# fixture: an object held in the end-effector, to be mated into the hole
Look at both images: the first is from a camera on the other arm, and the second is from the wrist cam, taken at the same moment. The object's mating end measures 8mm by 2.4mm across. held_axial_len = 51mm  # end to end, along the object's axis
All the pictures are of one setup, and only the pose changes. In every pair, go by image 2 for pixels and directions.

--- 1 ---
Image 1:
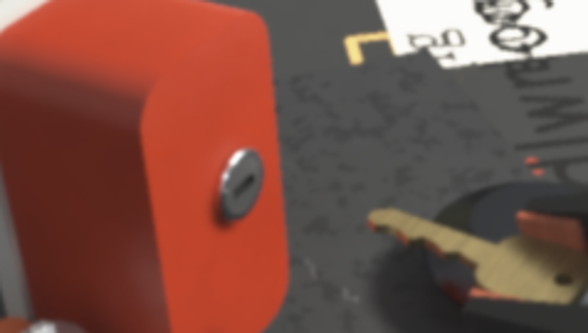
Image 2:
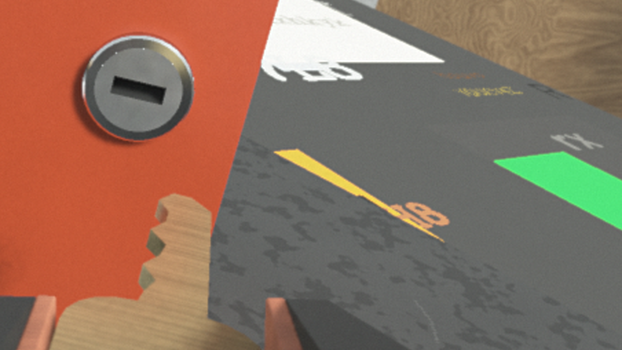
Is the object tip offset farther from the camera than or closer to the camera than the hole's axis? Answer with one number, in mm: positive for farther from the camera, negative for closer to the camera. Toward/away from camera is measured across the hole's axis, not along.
5.8
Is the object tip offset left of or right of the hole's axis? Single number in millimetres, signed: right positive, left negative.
6.5
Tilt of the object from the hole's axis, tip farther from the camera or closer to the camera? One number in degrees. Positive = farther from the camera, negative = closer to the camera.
1
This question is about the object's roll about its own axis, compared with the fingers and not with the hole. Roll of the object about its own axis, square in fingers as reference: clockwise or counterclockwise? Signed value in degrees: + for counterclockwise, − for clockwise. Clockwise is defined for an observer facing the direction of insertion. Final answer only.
-13

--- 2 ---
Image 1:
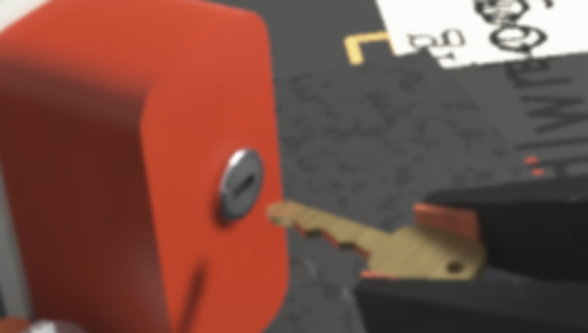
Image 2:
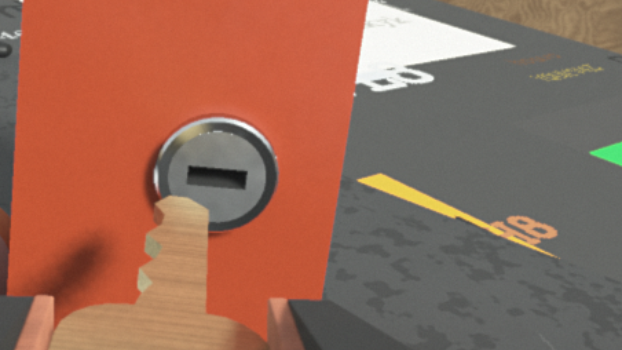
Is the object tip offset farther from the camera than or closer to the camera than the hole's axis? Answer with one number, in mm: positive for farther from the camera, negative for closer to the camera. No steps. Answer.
-1.1
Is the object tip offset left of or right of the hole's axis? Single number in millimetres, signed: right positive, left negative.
-5.6
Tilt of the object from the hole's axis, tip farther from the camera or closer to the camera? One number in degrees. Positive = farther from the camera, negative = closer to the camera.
1
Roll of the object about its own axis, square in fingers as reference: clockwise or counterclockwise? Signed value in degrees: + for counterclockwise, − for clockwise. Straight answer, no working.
-5

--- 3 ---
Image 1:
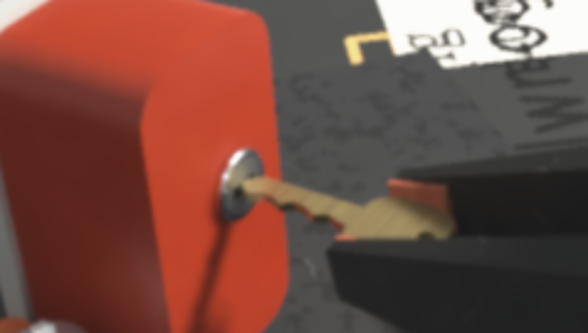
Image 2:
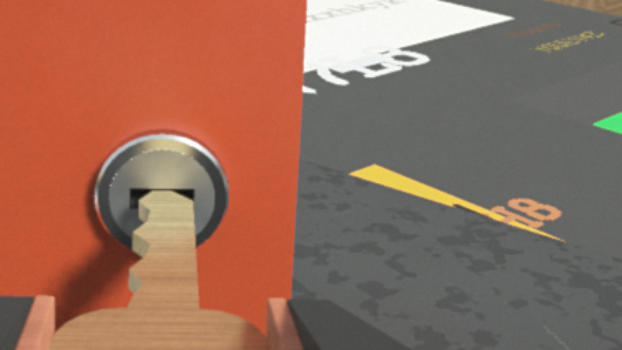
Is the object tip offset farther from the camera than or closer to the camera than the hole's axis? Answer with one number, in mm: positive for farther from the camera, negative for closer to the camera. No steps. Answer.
0.0
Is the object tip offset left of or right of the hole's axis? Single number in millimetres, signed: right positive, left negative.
0.0
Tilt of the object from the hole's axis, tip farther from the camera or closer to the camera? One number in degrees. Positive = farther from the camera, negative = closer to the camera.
0
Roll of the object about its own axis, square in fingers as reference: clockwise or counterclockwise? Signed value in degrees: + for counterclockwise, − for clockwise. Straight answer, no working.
0
